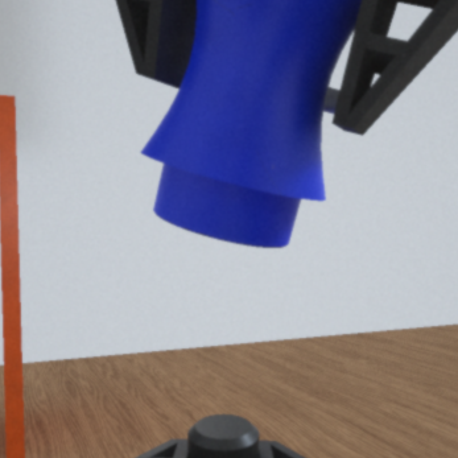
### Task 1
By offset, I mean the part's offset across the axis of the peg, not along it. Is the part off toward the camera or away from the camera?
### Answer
away from the camera
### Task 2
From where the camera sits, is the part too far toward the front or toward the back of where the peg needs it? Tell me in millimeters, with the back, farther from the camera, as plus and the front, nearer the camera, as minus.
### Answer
+9 mm
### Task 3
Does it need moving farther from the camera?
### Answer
No.
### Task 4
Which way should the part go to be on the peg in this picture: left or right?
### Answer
right
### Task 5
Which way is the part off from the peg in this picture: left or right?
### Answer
left
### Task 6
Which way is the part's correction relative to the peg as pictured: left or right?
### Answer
Right
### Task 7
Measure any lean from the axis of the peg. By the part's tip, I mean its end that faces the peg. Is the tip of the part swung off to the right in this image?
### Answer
No.
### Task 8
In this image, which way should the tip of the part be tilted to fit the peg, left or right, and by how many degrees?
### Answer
Right, 12.8 degrees
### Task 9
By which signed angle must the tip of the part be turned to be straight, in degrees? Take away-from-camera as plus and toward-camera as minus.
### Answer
-4.9°
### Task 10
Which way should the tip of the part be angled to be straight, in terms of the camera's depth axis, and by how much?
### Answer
Toward the camera, 4.9°
